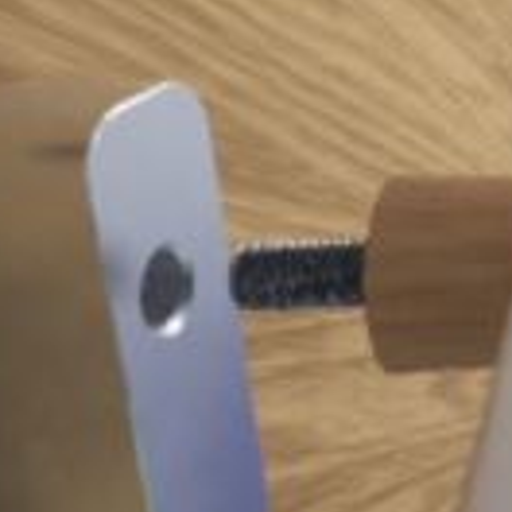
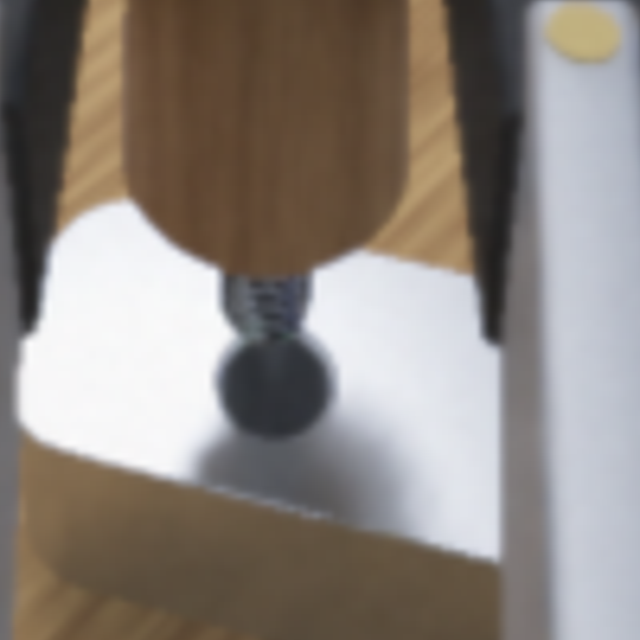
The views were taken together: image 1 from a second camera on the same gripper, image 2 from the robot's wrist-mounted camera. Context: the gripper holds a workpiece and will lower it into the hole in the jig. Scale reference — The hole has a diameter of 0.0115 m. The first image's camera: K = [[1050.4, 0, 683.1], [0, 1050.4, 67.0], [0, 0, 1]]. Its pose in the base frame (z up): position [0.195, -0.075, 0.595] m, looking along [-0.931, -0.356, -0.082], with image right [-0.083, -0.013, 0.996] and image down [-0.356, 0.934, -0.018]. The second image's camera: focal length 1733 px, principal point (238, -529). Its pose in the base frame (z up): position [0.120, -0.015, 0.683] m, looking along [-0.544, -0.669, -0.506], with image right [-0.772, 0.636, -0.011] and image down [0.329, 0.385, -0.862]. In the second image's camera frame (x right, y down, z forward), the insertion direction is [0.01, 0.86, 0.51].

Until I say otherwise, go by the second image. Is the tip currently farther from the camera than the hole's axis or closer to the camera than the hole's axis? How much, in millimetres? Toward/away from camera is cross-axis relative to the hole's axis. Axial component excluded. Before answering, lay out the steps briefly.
The second image: tip at (265, 303), hole at (275, 379)
The first image: tip at (242, 275), hole at (168, 288)
Let g be the gap along the axis, d the offset away from the second image's camera, and s the offset to the right in the second image
s ≈ -1.1 mm
In the second image it looks 6.9 mm out along the axis: 0.53 g + 0.85 d = 6.9
In the first image it looks 9.4 mm out along the axis: 0.86 g + 0.38 d + 0.33 s = 9.4
Solving: g = 10.7 mm, d = 1.4 mm
Answer: Farther, 1.4 mm
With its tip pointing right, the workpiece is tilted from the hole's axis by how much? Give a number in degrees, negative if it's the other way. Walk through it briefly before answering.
Tip at (265, 303)
30 mm back along its center line: (266, 96)
If it were straight, that would be at (264, 106)
The difference has a component of 2.0 px right
At about 10.59 px/mm, that's 2.0 / 10.59 = 0.2 mm
Its back end leans asin(0.2 / 30) = 0° that way
Answer: 0
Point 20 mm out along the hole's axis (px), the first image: (303, 288)
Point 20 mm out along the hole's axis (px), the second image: (275, 259)
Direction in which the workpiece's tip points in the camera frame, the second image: [0.00, 0.88, 0.47]
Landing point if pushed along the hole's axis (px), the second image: (265, 366)
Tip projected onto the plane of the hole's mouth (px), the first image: (171, 276)
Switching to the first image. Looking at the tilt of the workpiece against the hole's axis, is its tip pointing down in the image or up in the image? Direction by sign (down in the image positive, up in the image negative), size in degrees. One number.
1
